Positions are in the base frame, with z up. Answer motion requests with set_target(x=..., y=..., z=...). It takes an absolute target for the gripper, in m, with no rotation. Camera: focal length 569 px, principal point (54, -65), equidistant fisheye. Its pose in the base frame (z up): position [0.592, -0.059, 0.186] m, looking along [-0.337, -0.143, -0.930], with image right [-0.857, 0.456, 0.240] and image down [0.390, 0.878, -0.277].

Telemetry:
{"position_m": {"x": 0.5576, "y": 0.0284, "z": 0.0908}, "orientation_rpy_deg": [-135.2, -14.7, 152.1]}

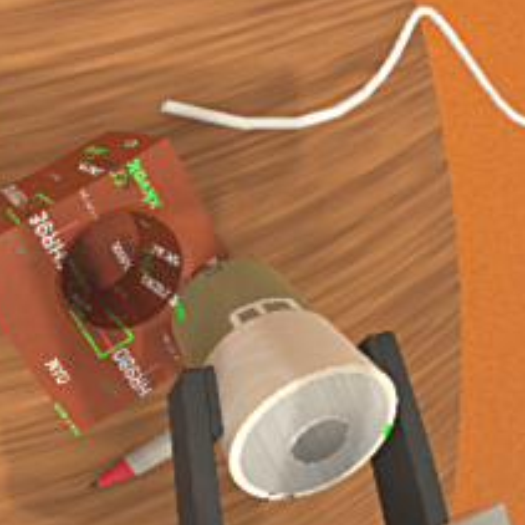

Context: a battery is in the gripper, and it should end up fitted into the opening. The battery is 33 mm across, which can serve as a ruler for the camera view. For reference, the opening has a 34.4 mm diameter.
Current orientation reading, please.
[-135.2, -14.7, 152.1]

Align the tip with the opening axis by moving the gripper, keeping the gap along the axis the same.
set_target(x=0.5757, y=0.0029, z=0.0908)
